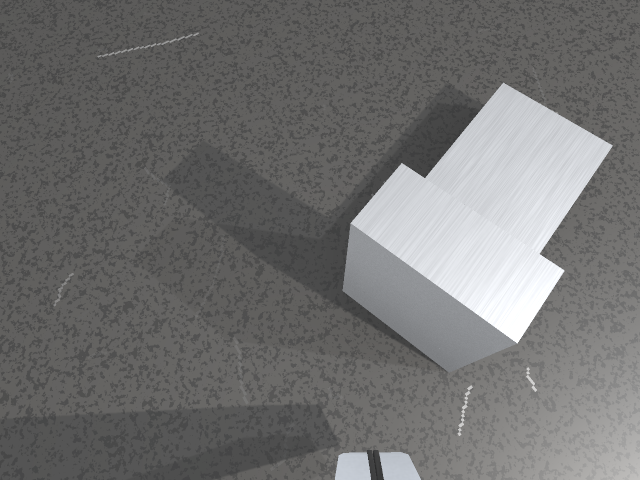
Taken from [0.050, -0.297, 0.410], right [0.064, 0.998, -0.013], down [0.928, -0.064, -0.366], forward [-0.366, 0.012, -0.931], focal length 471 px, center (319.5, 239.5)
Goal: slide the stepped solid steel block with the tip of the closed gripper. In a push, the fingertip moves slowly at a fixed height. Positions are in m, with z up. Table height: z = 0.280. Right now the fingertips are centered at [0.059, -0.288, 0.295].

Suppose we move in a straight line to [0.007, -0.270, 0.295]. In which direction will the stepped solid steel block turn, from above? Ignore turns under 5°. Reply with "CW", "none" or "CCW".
CW
